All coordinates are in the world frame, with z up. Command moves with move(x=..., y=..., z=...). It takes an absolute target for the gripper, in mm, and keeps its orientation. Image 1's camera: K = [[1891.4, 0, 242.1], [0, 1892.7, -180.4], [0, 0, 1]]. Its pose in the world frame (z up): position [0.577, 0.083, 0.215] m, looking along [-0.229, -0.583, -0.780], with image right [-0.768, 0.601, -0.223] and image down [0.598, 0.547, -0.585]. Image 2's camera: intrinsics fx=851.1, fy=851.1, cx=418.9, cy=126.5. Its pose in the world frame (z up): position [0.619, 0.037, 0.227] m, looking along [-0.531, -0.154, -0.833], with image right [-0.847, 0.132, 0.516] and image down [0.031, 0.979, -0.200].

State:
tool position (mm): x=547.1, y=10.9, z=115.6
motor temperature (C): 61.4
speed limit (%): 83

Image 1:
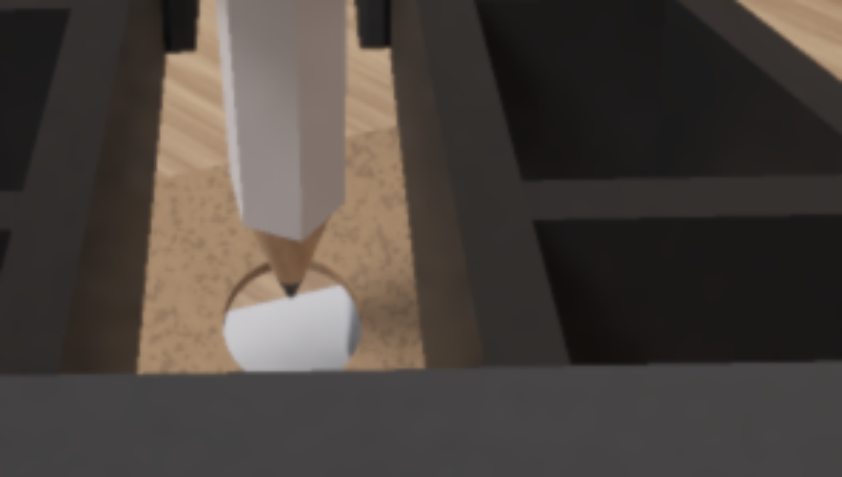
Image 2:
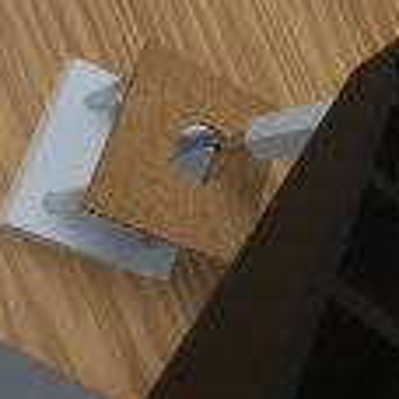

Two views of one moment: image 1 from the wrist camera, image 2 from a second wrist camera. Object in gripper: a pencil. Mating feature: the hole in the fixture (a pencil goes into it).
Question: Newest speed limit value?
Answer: 83%

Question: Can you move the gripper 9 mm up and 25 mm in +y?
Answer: move(x=547.1, y=35.9, z=124.6)

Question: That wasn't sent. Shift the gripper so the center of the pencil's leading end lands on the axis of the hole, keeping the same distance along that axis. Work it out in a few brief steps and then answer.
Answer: Now at x=547.1, y=10.9, z=115.6
Move by x=0.3, y=0.4, z=0.0
x: 547.1 + 0.3 = 547.4
y: 10.9 + 0.4 = 11.3
z: 115.6 + 0.0 = 115.6
Answer: move(x=547.4, y=11.3, z=115.6)
